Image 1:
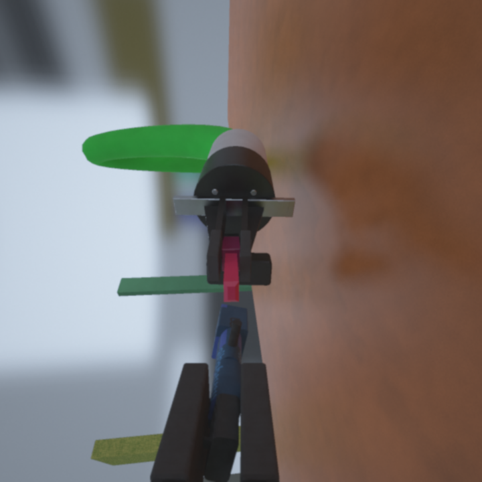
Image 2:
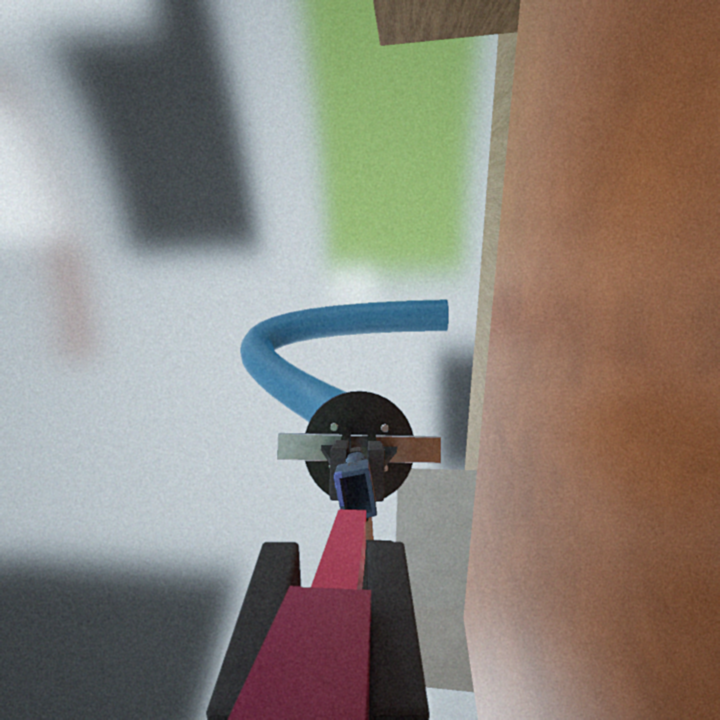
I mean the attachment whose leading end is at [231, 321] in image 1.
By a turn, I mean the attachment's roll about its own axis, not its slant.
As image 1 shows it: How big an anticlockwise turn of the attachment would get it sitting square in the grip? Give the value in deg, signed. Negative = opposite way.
+12

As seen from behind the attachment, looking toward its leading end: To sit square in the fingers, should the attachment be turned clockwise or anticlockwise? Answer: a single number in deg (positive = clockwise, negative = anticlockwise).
-12

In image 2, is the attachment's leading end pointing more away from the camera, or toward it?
Toward

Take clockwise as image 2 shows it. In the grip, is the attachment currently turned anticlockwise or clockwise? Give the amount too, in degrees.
Anticlockwise, 12°
